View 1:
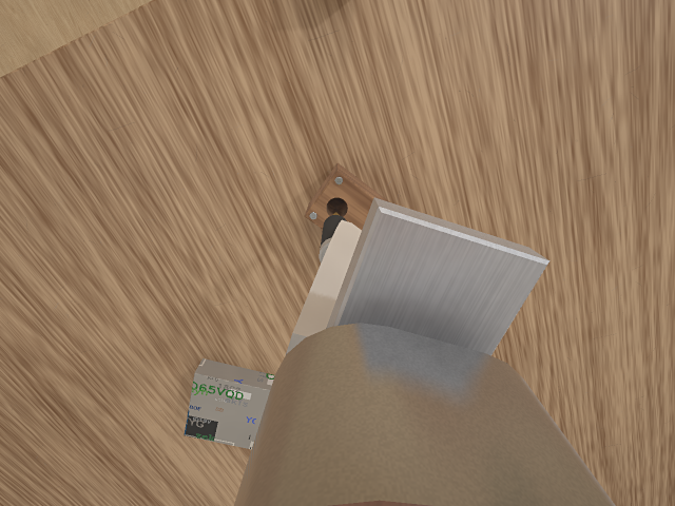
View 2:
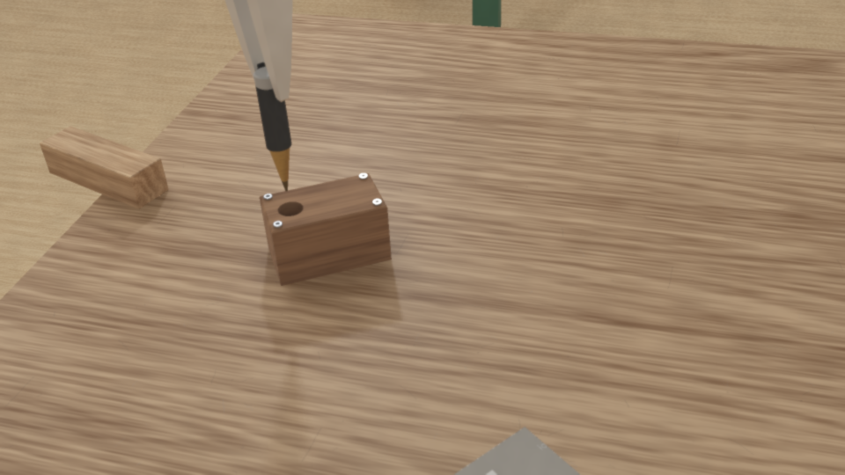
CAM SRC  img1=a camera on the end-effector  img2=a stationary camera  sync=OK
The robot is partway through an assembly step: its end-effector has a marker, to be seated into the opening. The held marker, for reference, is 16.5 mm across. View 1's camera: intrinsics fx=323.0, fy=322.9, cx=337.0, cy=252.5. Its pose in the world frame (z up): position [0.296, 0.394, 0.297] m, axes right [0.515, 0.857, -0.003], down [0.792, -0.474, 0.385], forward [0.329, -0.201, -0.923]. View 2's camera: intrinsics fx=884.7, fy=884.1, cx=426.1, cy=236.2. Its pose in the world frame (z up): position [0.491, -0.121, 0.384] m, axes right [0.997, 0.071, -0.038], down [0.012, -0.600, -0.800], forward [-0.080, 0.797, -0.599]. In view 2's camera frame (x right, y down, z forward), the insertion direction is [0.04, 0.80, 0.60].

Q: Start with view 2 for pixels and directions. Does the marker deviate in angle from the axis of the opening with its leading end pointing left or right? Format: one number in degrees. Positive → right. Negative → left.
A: 0
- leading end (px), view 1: (335, 213)
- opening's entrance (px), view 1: (337, 208)
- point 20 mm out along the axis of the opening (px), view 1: (336, 215)
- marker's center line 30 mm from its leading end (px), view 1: (335, 224)
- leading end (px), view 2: (286, 190)
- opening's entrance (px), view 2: (290, 208)
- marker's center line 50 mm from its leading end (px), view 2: (275, 124)
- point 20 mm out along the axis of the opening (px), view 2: (286, 184)
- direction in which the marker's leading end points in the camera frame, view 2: [0.05, 0.81, 0.59]
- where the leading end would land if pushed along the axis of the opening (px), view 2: (289, 209)
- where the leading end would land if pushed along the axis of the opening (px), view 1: (336, 207)
